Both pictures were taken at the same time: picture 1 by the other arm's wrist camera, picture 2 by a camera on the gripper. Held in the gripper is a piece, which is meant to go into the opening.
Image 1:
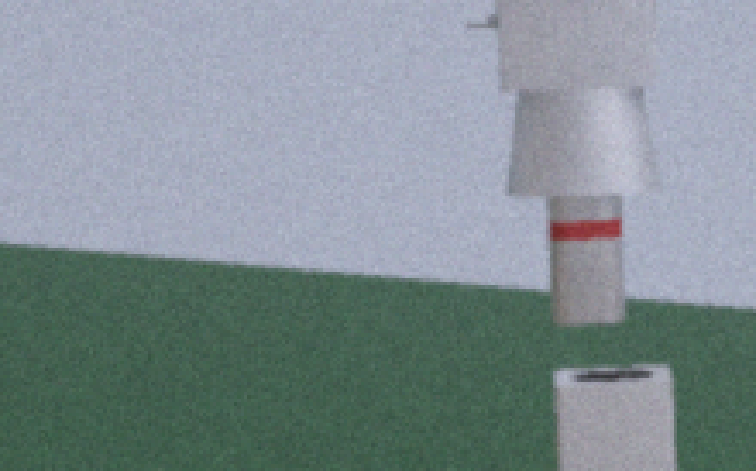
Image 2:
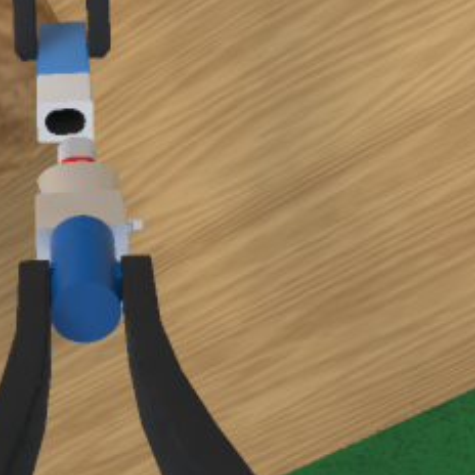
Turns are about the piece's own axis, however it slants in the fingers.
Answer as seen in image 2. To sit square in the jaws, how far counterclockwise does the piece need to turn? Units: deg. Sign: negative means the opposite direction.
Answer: 0

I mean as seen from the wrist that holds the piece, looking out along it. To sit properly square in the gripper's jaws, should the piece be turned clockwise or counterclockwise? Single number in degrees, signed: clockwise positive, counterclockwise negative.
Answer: 0
